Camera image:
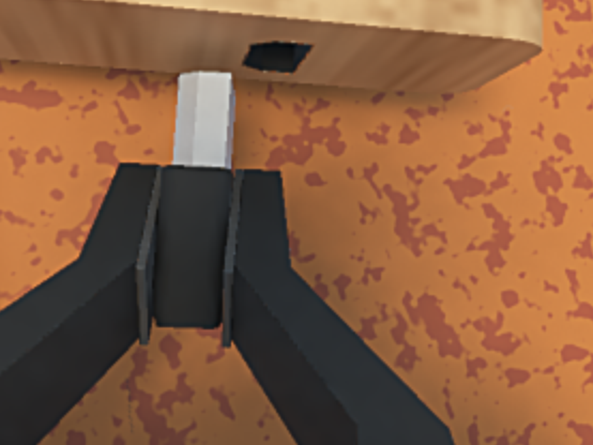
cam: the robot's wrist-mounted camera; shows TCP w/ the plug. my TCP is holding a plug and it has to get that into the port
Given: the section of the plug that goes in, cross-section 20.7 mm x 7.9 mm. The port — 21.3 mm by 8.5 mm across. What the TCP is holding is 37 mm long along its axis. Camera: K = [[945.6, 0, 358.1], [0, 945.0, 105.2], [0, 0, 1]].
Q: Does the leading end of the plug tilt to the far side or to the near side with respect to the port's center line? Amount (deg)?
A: 0°
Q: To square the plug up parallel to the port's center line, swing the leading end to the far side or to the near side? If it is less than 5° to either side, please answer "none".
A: none
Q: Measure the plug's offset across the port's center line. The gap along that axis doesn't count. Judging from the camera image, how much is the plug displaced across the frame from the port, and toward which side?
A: 10.0 mm toward the left
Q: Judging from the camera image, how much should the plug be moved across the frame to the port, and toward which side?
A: 10.0 mm toward the right
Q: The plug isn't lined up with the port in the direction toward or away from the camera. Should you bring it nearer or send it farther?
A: Nearer
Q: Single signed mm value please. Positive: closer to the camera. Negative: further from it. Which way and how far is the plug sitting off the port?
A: -9.4
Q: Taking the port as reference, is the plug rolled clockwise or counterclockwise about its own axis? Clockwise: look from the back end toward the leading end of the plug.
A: counterclockwise
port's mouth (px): [274, 57]
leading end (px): [208, 84]
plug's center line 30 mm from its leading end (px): [194, 274]
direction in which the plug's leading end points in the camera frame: [0.04, -0.98, 0.17]
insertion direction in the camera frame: [0.04, -0.98, 0.17]
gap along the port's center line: 3.0 mm
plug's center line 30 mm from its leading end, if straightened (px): [195, 274]
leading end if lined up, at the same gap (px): [273, 76]
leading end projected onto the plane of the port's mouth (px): [209, 65]
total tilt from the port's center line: 0°
